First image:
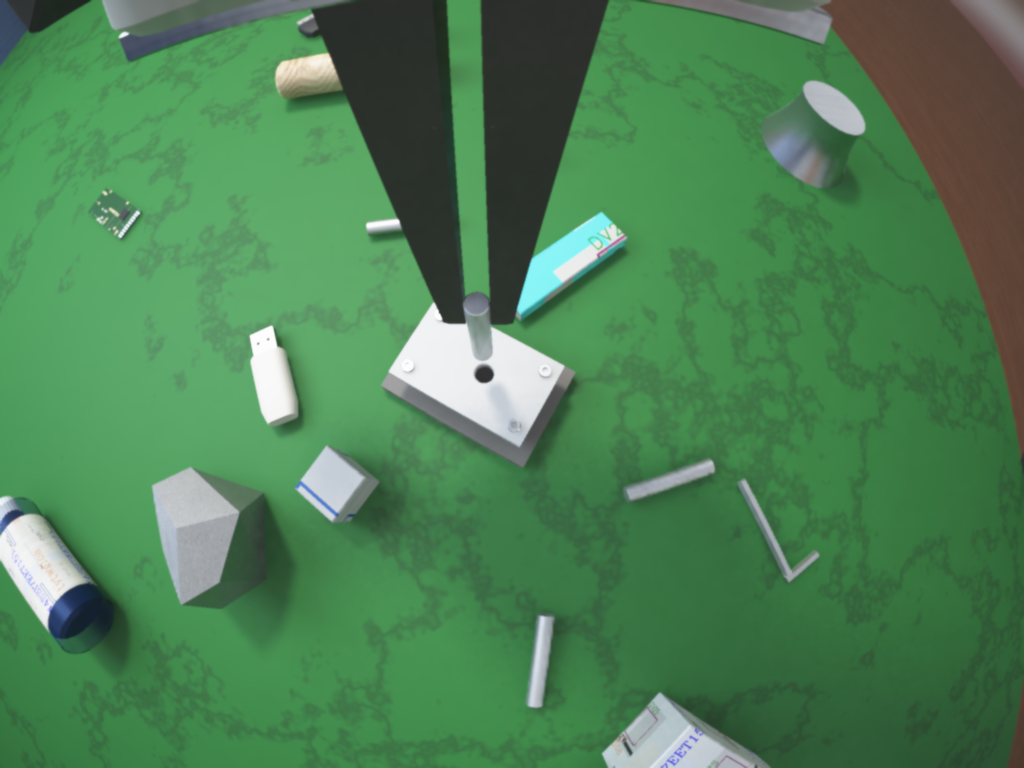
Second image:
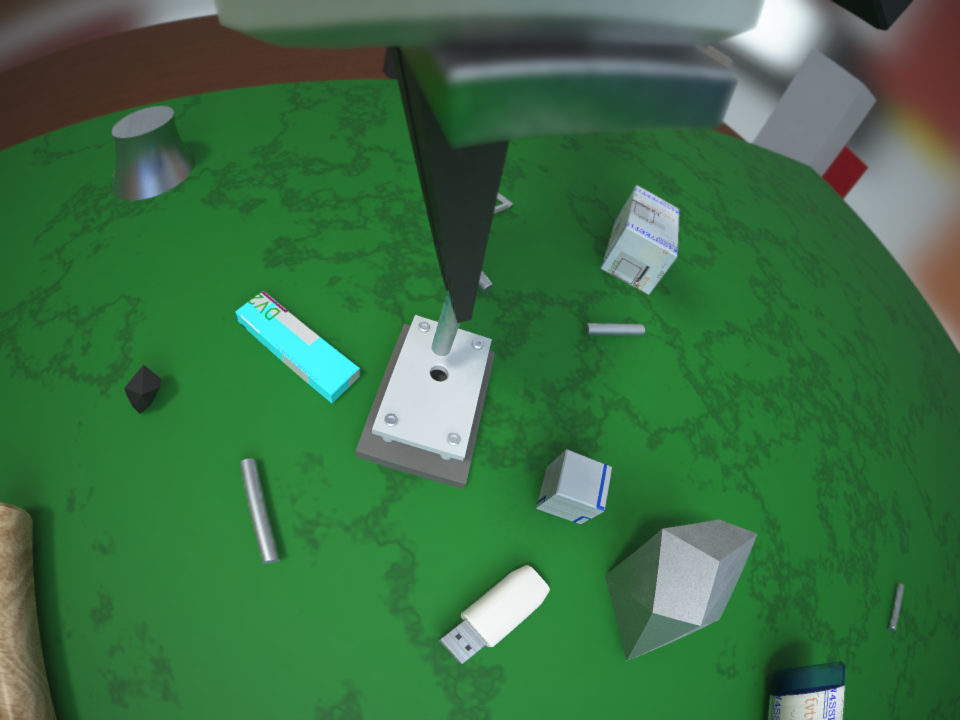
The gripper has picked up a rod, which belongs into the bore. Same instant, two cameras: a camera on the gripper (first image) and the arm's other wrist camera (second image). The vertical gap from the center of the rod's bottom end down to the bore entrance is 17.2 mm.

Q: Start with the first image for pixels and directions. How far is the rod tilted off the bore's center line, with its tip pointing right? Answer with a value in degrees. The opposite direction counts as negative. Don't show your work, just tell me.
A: 1
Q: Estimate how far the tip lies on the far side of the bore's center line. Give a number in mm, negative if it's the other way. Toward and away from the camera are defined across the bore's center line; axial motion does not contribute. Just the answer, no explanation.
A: 2.7
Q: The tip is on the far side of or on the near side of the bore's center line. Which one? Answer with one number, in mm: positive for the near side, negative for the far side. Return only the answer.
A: -2.7
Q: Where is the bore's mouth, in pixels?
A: (484, 373)
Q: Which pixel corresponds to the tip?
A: (482, 351)
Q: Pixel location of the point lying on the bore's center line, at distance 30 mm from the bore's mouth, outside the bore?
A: (481, 346)
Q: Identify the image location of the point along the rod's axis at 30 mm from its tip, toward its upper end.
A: (478, 317)
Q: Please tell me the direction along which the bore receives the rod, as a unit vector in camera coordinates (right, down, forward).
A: [-0.02, 0.26, 0.97]
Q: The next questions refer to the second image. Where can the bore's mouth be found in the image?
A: (439, 372)
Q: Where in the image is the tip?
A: (440, 348)
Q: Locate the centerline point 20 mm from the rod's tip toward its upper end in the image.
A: (452, 313)
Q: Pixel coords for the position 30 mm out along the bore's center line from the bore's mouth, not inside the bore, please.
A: (455, 326)
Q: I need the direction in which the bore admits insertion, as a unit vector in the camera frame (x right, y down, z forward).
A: [-0.26, 0.56, 0.79]
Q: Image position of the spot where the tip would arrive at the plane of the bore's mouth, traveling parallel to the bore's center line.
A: (433, 373)
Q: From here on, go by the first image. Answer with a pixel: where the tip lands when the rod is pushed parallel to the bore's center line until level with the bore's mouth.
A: (484, 366)
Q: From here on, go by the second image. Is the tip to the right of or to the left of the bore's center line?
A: Left
